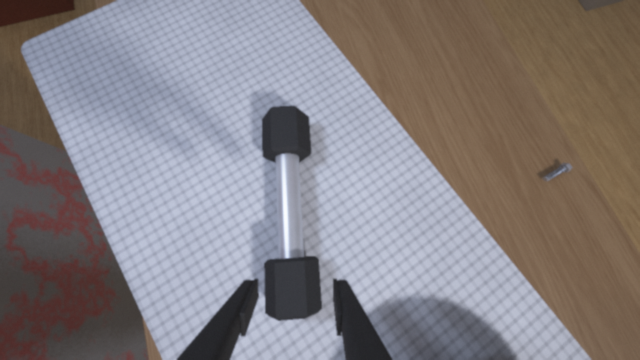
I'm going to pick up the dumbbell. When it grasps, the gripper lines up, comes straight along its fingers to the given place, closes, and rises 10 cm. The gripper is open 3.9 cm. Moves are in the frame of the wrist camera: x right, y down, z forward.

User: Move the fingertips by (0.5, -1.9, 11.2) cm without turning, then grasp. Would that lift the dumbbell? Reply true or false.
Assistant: false
